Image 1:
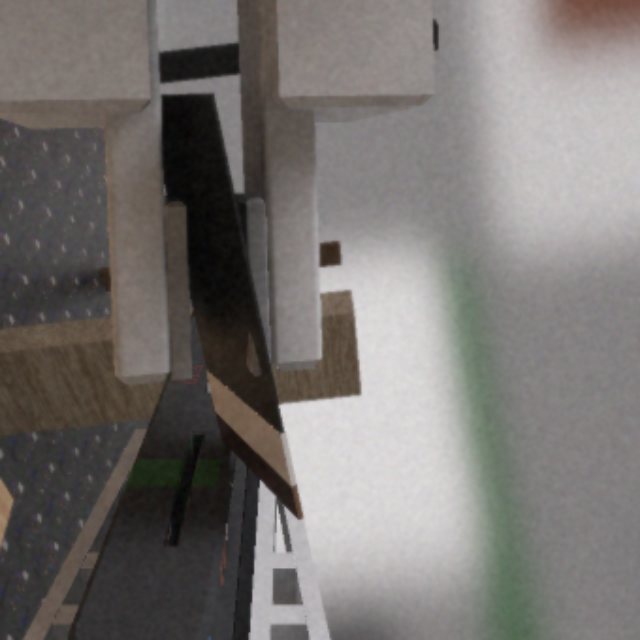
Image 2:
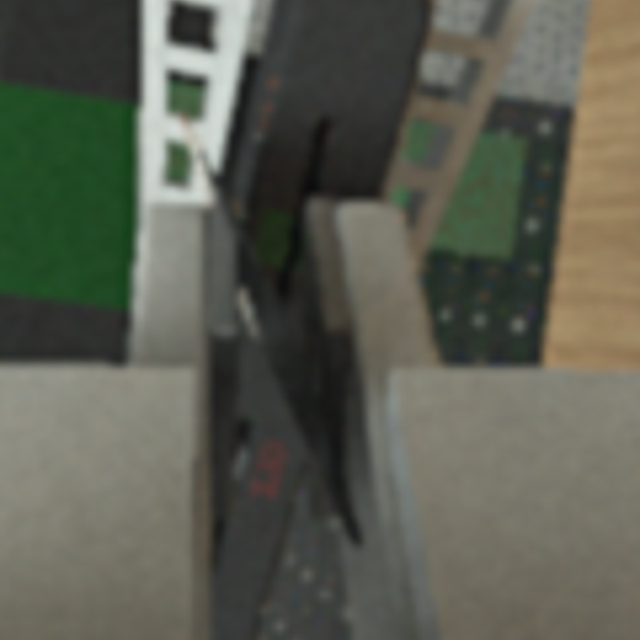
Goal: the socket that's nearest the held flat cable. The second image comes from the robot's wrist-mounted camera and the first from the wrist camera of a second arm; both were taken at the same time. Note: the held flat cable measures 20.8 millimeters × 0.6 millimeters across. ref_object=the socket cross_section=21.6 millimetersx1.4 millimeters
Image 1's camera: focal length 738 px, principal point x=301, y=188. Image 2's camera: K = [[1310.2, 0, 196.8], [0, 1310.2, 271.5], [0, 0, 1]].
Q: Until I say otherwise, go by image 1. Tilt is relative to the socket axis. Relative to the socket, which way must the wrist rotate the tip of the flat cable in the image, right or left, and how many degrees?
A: Left, 10 degrees
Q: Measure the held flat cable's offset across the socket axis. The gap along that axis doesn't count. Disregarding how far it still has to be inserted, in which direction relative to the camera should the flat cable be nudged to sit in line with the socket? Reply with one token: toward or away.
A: away
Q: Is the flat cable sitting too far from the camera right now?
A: No
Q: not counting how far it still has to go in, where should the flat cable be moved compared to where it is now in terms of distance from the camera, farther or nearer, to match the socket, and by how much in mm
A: farther, 1 mm
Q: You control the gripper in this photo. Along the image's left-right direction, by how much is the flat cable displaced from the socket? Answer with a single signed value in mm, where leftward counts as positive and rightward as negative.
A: -8 mm
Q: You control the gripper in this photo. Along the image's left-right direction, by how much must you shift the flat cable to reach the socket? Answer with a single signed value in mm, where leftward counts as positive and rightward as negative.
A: +8 mm
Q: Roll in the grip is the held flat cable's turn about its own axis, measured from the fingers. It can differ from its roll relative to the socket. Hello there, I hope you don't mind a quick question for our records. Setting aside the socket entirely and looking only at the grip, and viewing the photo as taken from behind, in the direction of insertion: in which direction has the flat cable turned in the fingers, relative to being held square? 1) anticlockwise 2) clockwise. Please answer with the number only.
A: 1
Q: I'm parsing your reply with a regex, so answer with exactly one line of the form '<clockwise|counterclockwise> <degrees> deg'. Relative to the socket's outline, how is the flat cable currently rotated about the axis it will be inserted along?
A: counterclockwise 29 deg
